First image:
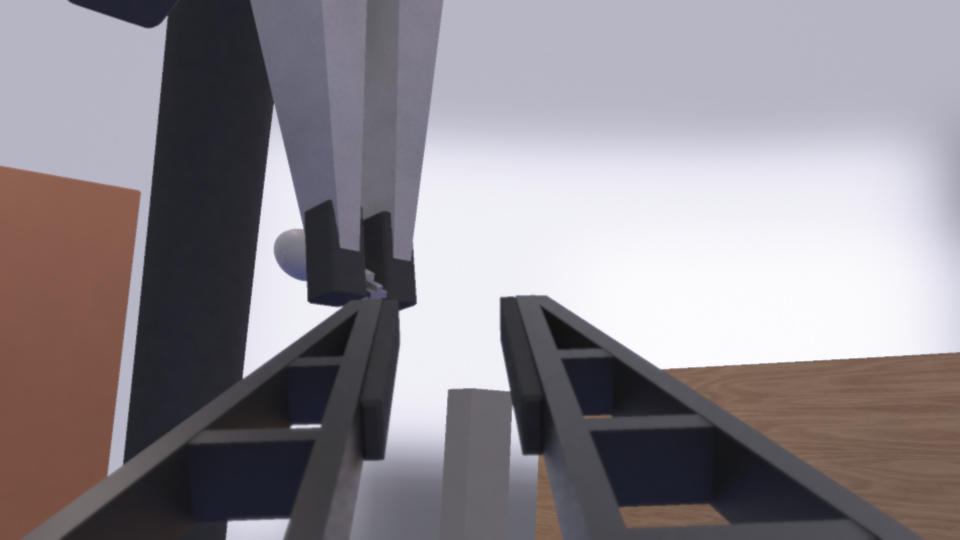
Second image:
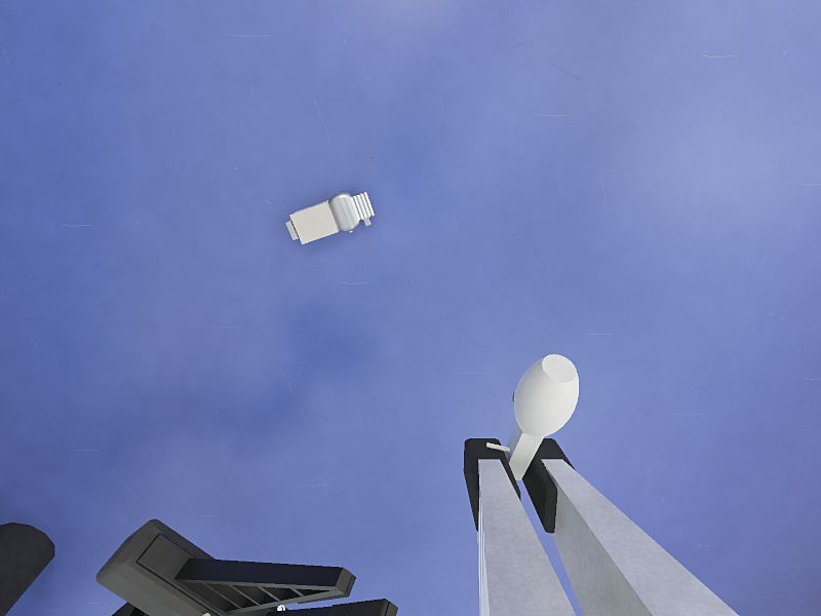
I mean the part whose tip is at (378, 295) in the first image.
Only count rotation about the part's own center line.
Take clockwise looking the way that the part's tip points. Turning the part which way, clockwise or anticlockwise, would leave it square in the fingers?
anticlockwise
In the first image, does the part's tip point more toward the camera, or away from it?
toward
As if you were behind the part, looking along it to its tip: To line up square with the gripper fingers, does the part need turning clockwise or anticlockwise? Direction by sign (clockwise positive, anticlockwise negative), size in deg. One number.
-12
